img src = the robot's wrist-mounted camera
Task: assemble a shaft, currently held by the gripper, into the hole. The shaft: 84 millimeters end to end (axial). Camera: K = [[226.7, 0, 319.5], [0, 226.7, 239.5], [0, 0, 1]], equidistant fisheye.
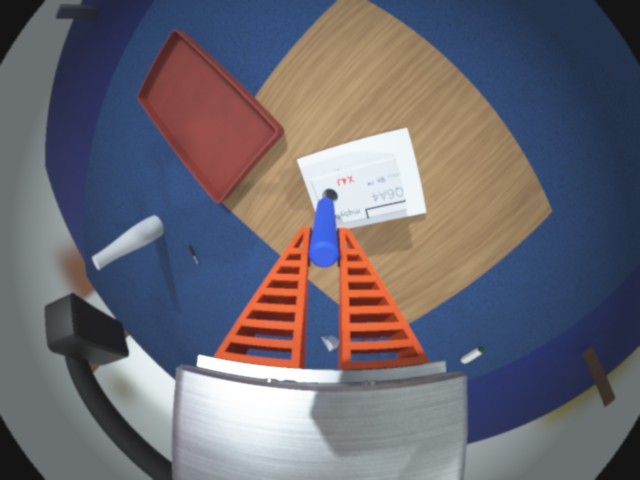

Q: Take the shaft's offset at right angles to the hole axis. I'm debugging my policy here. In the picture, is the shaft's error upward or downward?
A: Downward
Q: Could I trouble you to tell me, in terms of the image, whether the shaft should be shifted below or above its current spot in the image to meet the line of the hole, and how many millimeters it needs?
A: Above, 3.6 mm
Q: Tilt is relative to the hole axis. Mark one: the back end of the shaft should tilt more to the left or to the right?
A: left
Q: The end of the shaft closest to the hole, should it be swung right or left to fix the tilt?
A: It should be swung right.
